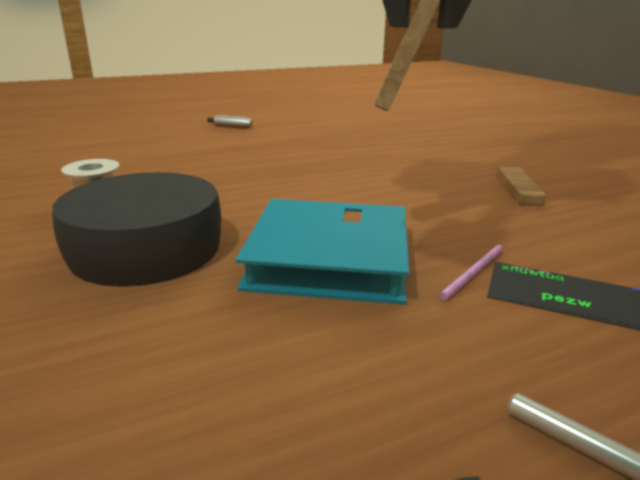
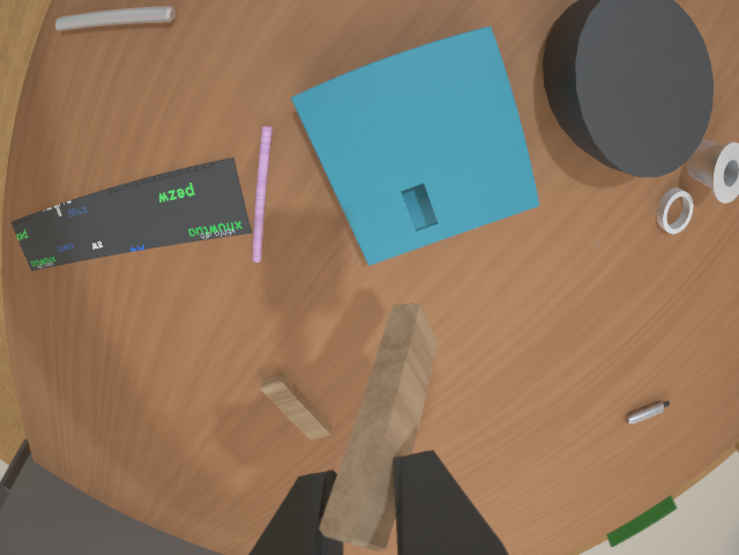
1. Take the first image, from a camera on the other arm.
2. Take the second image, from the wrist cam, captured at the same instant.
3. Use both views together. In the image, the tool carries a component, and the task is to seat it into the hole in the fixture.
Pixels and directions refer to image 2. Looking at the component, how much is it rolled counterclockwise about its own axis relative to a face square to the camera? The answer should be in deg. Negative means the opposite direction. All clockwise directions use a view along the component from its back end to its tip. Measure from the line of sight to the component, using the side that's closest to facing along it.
27

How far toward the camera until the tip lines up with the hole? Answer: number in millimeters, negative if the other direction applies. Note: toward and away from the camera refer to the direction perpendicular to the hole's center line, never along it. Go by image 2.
10.6

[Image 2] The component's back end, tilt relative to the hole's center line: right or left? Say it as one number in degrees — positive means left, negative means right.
20

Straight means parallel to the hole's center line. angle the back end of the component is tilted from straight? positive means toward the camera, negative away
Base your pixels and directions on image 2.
-11°

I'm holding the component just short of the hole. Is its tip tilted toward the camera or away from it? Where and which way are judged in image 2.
Toward the camera.
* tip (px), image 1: [380, 108]
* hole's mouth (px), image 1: [352, 214]
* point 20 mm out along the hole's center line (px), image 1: [354, 182]
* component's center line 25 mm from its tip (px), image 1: [400, 64]
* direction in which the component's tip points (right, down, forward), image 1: [-0.39, 0.87, 0.30]
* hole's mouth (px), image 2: [419, 207]
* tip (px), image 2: [416, 320]
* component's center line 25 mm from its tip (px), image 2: [397, 395]
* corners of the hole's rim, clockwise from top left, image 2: [400, 191], [423, 183], [438, 223], [416, 231]
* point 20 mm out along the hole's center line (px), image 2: [426, 226]
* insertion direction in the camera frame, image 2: [-0.01, -0.51, 0.86]
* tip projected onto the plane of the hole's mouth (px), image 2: [400, 236]
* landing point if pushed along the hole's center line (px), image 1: [373, 209]

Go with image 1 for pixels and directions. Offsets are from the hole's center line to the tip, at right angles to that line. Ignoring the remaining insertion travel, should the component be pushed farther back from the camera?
No.
